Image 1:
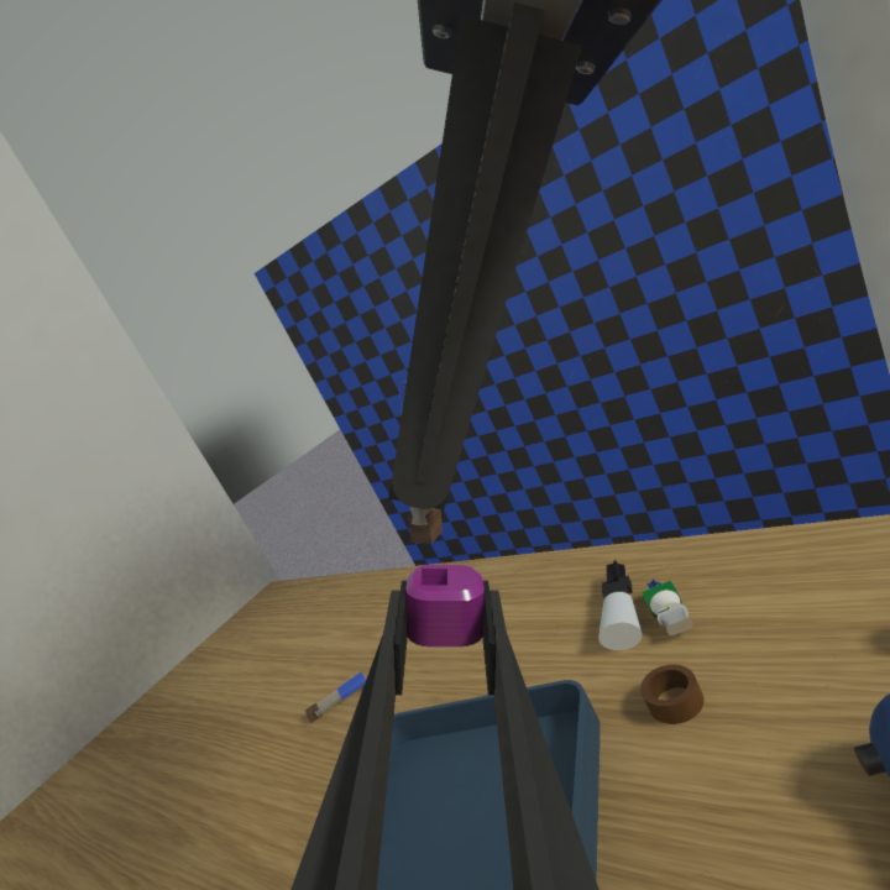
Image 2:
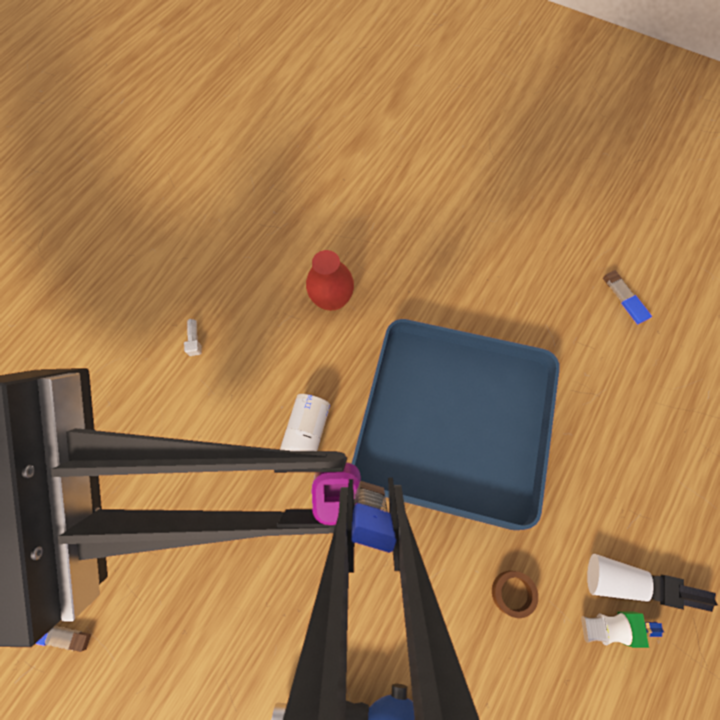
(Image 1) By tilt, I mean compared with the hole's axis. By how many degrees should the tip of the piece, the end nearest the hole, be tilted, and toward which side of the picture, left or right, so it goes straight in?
4° to the left

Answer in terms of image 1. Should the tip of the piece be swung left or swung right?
It should be swung left.

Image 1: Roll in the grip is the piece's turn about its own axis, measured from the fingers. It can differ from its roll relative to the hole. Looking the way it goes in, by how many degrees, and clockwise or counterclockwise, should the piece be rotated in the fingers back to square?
It should be rotated 19° counterclockwise back to square.

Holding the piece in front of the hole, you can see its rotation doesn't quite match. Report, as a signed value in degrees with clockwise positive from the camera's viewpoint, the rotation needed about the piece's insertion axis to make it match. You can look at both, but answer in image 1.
-19 degrees

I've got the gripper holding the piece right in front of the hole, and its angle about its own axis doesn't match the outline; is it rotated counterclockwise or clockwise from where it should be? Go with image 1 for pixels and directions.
It's rotated 19° clockwise from where it should be.

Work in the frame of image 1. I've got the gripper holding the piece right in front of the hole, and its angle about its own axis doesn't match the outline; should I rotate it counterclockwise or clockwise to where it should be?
Rotate it 19° counterclockwise.

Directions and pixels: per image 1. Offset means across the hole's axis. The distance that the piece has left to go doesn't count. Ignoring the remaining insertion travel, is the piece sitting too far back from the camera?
Yes.

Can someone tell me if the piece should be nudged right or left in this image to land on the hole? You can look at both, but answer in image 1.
It should be nudged right.

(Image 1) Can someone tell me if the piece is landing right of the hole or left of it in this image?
It's landing left of it.
